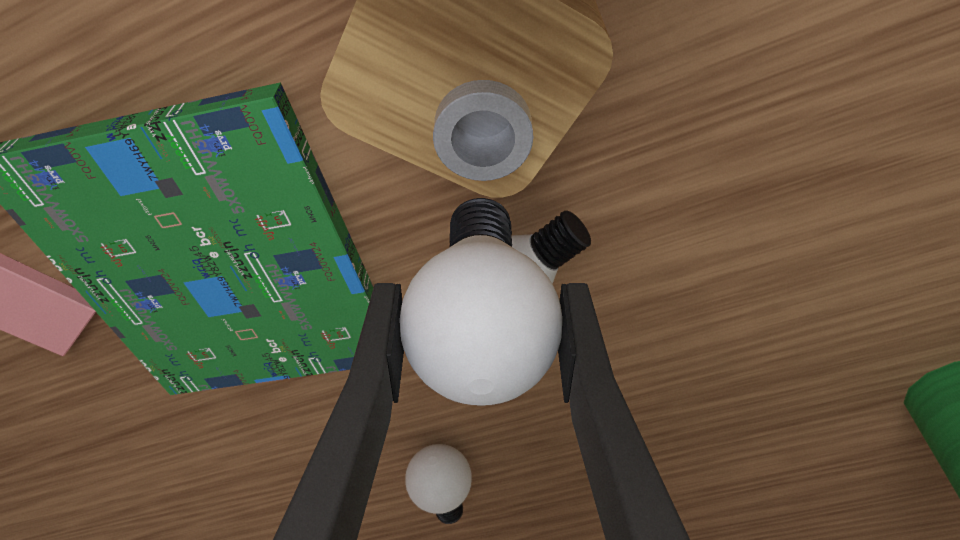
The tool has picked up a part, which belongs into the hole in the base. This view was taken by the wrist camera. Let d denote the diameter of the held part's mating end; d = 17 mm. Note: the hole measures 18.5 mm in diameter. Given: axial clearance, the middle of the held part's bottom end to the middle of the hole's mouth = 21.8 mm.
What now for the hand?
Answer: Shift the part 0.8 mm right and 12.9 mm toward the camera. Then push it straight in.
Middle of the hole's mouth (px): (483, 139)
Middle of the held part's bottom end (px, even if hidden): (480, 221)
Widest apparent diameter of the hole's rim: 64 px
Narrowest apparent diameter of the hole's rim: 56 px
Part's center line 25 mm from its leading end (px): (480, 282)
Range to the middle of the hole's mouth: 18.7 cm
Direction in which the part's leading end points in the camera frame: [0.00, -0.66, 0.75]
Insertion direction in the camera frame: [0.00, -0.67, 0.74]
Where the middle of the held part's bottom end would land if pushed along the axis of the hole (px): (480, 177)
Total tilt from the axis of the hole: 1°
